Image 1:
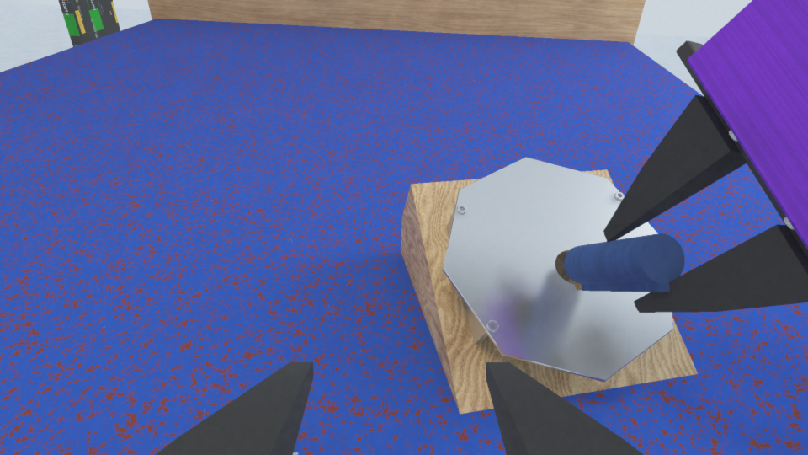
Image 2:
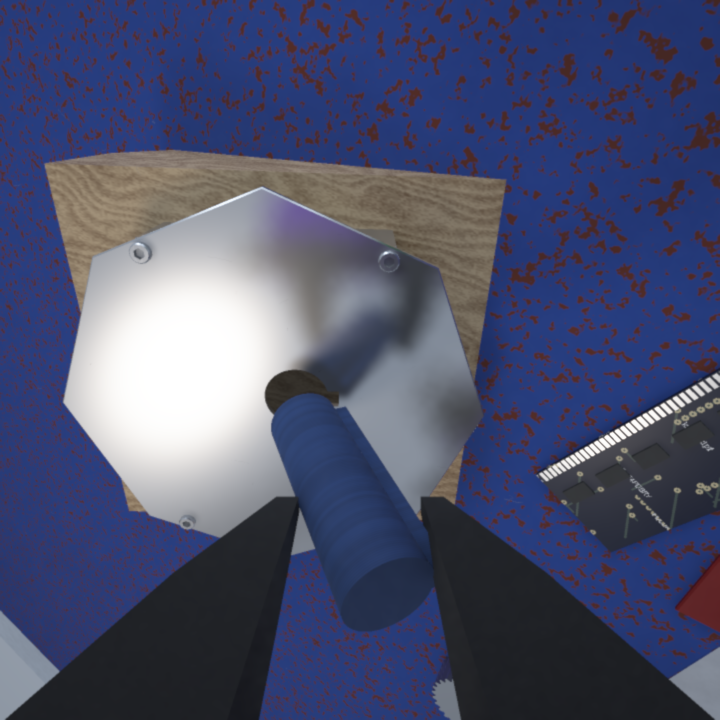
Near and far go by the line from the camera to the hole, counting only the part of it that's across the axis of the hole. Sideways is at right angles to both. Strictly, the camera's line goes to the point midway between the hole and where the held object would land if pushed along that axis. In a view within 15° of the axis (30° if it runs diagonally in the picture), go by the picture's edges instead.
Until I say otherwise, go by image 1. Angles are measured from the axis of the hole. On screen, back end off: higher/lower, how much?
Lower, 18°

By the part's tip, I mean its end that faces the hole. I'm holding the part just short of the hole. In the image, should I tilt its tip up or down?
Down

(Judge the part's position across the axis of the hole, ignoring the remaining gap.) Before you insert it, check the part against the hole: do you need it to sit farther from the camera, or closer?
Farther

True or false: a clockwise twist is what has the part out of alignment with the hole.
False

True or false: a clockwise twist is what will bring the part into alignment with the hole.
True

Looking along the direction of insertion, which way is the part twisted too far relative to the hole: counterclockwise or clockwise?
counterclockwise

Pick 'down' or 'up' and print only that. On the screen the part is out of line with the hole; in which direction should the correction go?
up
